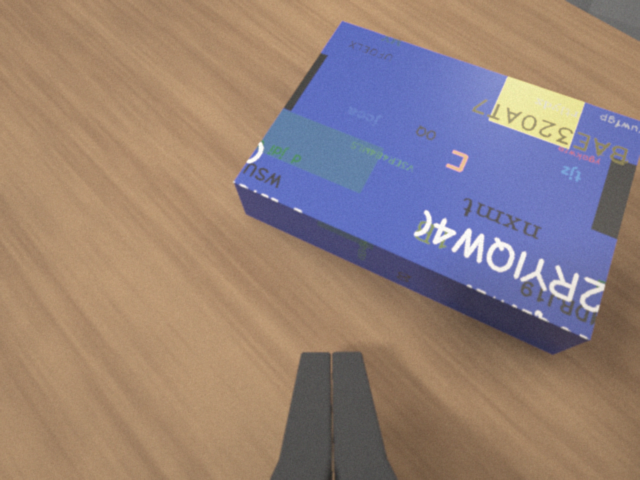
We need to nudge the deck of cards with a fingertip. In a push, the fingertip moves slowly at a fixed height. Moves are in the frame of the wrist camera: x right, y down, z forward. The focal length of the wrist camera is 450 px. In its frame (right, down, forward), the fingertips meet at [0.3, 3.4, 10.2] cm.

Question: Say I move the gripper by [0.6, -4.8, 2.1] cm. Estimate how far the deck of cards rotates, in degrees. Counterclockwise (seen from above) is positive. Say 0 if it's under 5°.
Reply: -18

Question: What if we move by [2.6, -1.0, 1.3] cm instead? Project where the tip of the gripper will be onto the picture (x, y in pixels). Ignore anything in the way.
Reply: [430, 333]

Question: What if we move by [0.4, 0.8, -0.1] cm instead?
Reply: [348, 429]
